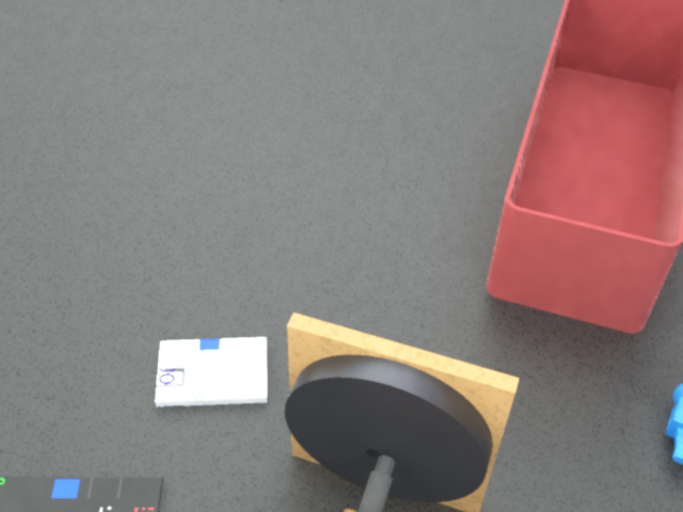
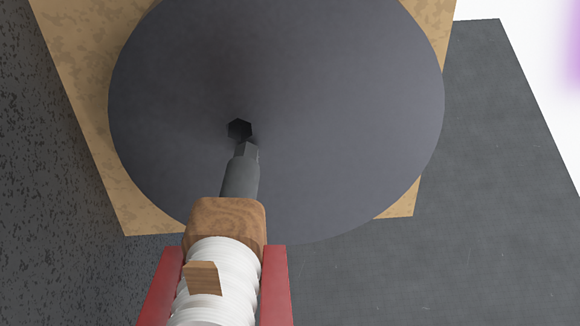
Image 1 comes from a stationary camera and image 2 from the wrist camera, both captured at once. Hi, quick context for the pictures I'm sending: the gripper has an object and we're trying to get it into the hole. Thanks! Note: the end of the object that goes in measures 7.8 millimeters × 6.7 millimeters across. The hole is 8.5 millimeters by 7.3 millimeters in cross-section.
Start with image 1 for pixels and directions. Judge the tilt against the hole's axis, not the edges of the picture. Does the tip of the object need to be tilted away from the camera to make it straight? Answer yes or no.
yes
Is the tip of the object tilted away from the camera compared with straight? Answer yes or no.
no
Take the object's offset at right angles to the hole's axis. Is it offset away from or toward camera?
Toward
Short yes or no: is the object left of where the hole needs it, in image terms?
No
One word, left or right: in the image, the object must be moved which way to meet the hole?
left
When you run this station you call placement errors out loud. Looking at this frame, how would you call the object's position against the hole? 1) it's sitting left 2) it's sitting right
2
